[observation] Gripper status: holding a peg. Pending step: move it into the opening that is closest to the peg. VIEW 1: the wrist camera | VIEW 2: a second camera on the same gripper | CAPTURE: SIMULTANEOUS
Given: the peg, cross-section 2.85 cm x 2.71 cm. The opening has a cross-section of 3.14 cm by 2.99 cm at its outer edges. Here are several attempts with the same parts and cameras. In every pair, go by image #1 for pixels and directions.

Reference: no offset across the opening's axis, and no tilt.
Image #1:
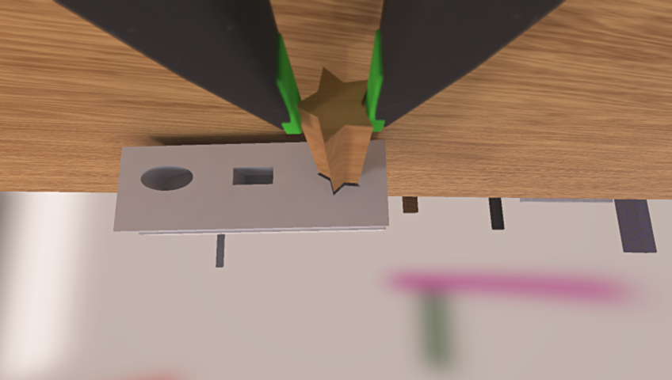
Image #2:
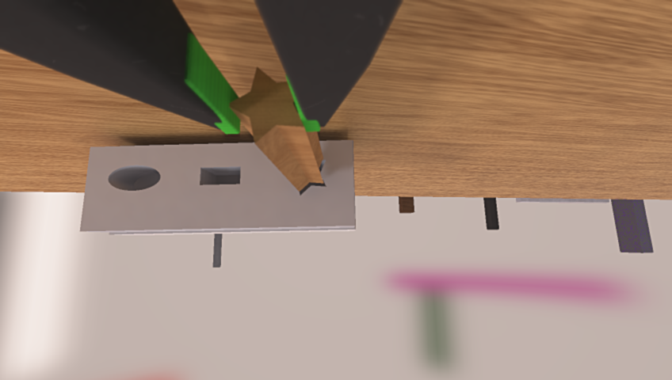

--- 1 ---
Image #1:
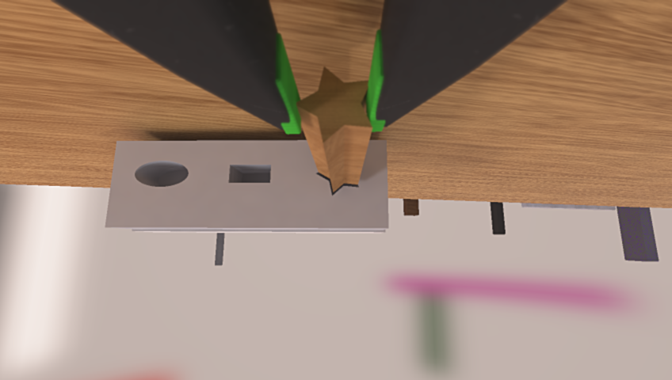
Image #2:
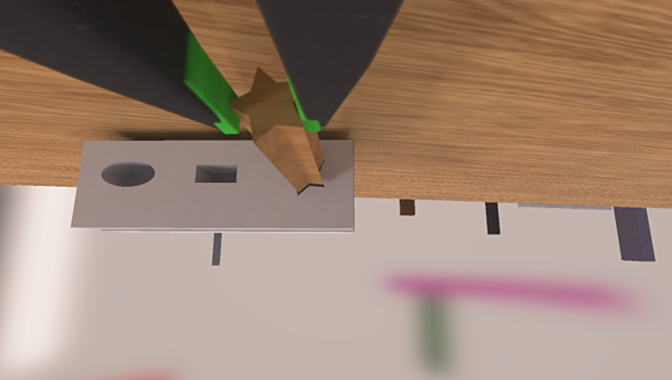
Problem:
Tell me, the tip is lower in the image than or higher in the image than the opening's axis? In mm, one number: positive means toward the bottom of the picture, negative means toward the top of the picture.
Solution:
-0.6
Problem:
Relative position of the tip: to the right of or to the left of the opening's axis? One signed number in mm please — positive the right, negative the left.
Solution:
0.4
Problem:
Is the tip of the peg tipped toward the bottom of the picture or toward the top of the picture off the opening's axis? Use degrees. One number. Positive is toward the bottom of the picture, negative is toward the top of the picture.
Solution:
0
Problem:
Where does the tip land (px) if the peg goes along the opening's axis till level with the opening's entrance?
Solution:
x=340, y=172
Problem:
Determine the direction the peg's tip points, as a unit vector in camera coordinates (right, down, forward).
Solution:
[0.03, 0.17, 0.98]

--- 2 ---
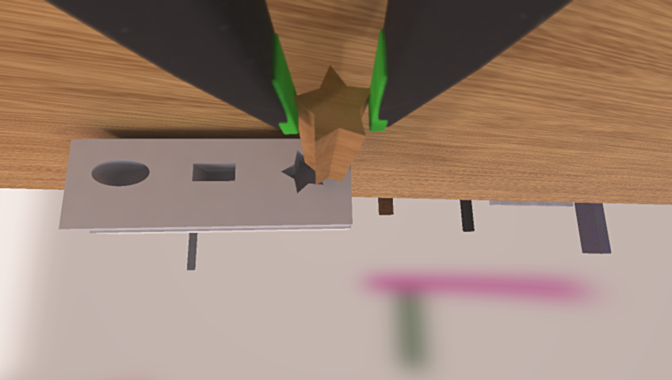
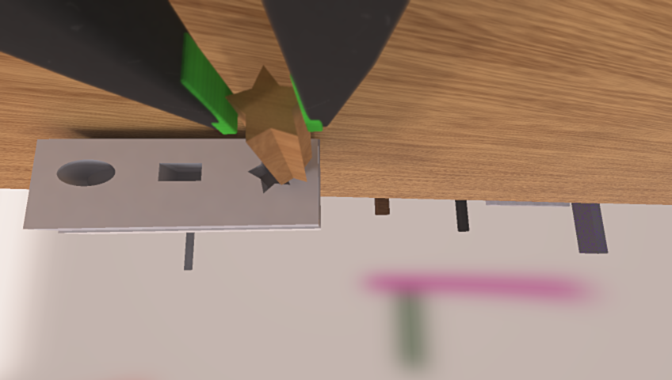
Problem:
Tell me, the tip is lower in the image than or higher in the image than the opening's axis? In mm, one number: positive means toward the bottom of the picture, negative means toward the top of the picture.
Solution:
-2.1
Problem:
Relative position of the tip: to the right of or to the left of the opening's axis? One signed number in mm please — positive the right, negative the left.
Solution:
15.2
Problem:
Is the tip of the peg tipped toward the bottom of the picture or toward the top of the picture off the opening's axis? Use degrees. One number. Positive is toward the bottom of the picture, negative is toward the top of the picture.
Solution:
-2
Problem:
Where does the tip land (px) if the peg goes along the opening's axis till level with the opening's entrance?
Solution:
x=326, y=168
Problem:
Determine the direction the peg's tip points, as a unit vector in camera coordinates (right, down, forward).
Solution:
[-0.06, 0.13, 0.99]

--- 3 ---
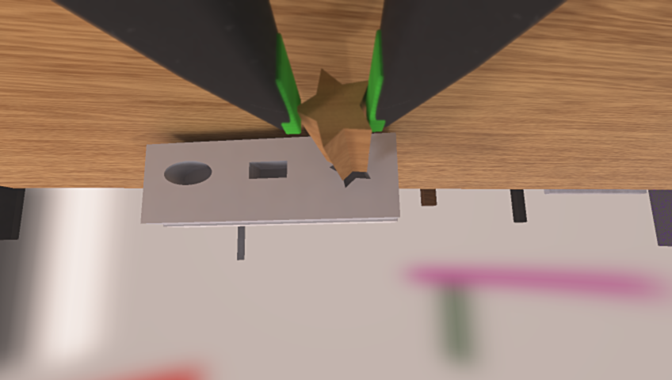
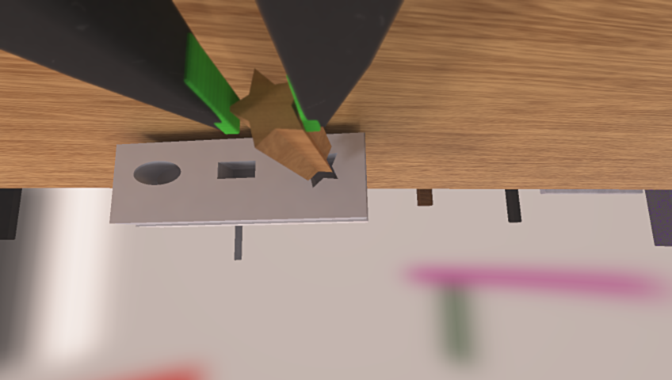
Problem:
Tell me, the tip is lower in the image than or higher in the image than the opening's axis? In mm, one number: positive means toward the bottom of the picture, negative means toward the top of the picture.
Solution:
-1.7
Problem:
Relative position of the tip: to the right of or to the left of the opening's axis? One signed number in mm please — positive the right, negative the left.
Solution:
-1.7
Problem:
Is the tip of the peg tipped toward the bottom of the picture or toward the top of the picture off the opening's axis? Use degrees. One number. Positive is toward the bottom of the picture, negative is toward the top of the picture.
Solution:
-4
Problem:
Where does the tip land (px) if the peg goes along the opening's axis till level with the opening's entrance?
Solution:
x=349, y=164
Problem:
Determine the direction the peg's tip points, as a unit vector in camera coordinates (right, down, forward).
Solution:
[0.09, 0.08, 0.99]

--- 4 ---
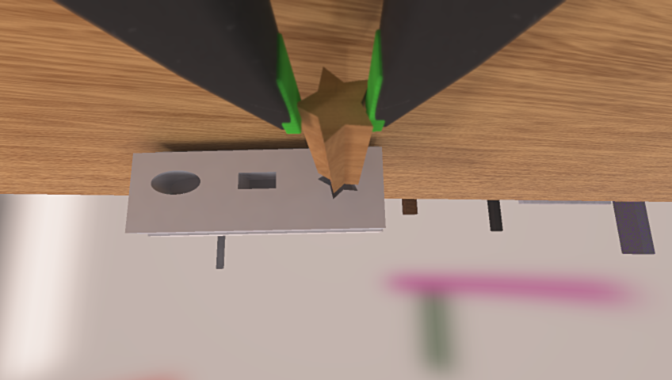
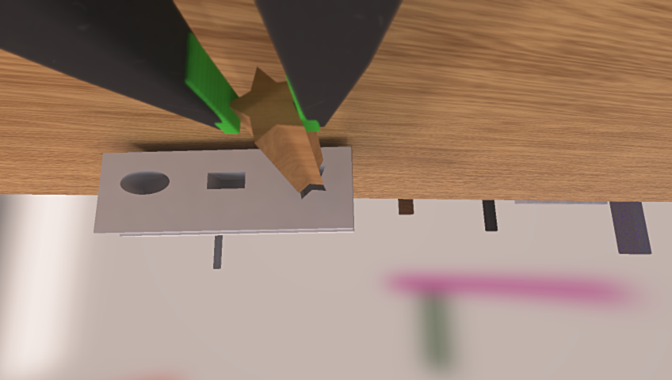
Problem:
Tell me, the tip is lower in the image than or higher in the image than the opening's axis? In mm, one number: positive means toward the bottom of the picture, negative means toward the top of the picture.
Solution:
0.3
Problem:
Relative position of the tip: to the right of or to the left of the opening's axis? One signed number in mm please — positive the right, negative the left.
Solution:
0.6
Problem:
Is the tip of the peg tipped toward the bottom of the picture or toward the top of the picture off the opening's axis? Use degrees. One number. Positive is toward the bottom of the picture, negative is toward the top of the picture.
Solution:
0
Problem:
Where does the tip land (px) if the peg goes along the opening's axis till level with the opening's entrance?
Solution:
x=340, y=178
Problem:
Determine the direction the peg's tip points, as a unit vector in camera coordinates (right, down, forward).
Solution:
[0.02, 0.18, 0.98]
